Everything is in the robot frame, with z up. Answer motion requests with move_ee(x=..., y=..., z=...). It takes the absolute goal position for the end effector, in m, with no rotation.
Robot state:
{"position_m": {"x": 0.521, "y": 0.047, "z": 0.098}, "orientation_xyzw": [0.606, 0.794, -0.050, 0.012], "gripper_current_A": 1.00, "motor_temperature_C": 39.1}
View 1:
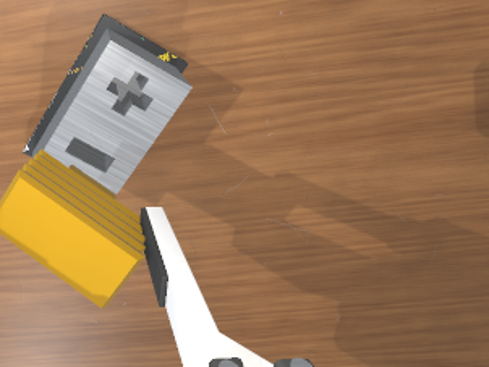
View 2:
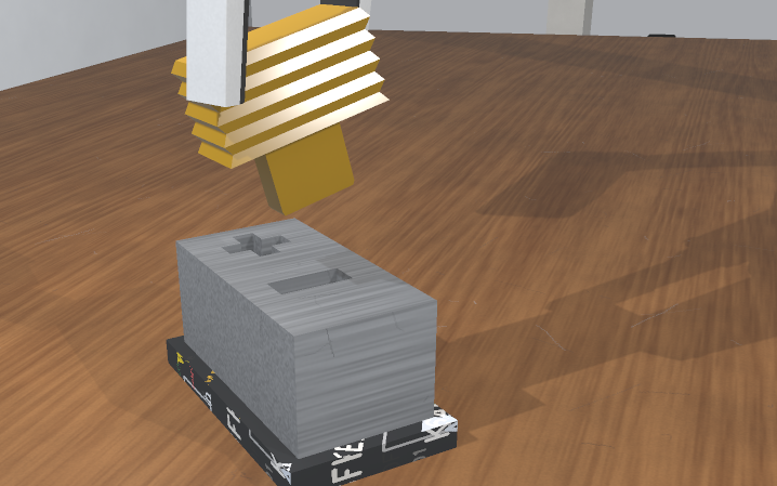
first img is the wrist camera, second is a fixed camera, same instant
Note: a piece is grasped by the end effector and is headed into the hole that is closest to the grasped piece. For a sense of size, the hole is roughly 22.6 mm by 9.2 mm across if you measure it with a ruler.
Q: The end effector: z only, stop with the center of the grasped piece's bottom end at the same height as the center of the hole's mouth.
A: move_ee(x=0.521, y=0.047, z=0.073)
